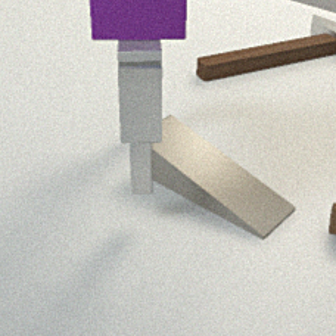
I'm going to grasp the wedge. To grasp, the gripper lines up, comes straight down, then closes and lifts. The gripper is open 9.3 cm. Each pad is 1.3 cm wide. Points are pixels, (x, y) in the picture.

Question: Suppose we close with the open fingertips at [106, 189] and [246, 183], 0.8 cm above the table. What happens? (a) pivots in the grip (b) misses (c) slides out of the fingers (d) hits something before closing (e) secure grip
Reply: d
